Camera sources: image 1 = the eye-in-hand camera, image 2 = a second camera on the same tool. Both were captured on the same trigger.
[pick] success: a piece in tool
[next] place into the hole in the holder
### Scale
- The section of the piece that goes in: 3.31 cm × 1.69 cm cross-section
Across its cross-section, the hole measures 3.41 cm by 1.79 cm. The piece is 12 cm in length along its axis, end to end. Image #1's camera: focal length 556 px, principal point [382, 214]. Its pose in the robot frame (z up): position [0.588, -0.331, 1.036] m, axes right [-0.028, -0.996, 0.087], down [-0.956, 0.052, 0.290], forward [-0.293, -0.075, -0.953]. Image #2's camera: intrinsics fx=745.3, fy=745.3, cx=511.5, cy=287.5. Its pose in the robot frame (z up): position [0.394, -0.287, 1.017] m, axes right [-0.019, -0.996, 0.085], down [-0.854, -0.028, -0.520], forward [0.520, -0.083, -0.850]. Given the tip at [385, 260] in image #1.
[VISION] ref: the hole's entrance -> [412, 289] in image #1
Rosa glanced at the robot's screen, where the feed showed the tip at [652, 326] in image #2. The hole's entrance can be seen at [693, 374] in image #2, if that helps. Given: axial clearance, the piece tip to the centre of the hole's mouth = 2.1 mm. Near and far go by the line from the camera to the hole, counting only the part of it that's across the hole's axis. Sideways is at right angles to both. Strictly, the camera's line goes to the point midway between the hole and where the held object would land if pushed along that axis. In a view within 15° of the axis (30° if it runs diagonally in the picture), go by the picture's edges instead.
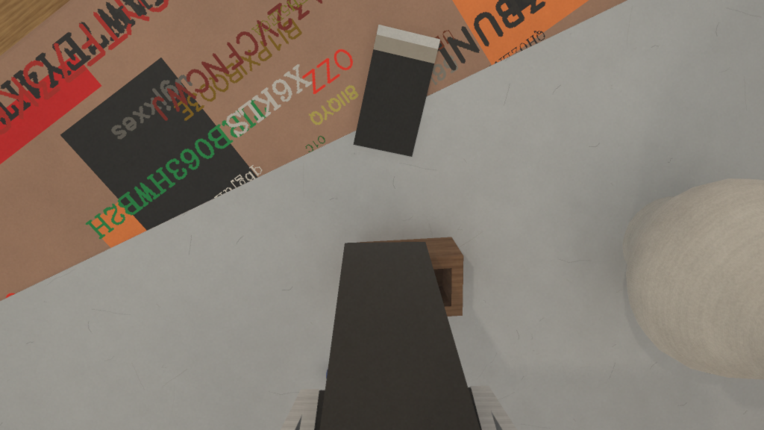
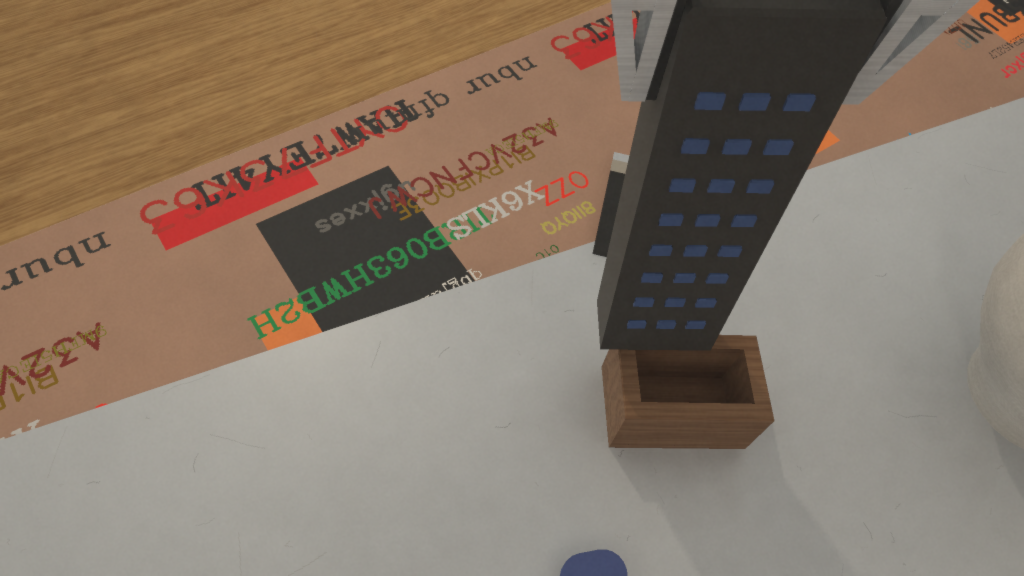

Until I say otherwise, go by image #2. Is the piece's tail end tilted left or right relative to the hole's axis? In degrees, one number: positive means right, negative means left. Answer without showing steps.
-4
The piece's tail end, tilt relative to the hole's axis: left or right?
left
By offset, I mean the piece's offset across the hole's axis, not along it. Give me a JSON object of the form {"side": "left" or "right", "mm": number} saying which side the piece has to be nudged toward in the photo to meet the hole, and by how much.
{"side": "right", "mm": 17.9}
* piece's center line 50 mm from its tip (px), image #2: [687, 229]
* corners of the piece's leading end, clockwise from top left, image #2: [599, 305], [699, 306], [706, 349], [602, 348]
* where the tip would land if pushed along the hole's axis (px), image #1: [384, 258]
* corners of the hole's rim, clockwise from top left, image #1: [371, 272], [451, 268], [451, 306], [373, 311]
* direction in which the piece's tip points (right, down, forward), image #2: [-0.02, 0.53, 0.85]
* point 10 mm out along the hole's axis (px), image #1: [415, 299]
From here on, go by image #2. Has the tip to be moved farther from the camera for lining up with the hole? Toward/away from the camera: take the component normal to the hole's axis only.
no
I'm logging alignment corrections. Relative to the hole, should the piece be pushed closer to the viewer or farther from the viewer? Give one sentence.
It should be pushed closer to the viewer.
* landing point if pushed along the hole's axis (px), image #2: [650, 330]
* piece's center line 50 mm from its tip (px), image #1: [389, 315]
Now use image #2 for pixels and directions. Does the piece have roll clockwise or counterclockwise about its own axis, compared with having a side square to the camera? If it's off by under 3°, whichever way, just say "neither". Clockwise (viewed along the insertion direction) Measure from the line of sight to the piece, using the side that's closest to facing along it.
counterclockwise
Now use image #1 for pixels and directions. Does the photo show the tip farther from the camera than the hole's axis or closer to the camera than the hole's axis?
closer
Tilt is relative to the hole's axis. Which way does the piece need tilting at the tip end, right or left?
Left
